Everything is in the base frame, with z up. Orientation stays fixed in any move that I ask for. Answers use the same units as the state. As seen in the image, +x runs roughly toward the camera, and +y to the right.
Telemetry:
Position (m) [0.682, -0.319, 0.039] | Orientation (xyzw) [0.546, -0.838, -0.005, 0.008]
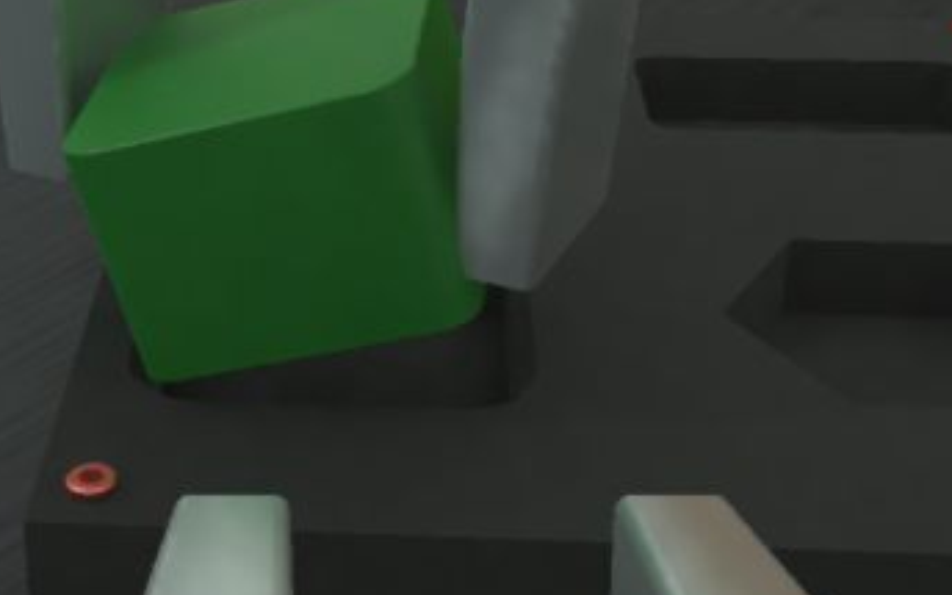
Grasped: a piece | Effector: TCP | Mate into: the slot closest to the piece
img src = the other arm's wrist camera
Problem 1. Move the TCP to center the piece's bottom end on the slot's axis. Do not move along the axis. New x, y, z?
[0.675, -0.318, 0.039]
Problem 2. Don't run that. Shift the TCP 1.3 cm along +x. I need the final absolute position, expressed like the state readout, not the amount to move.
[0.695, -0.319, 0.039]
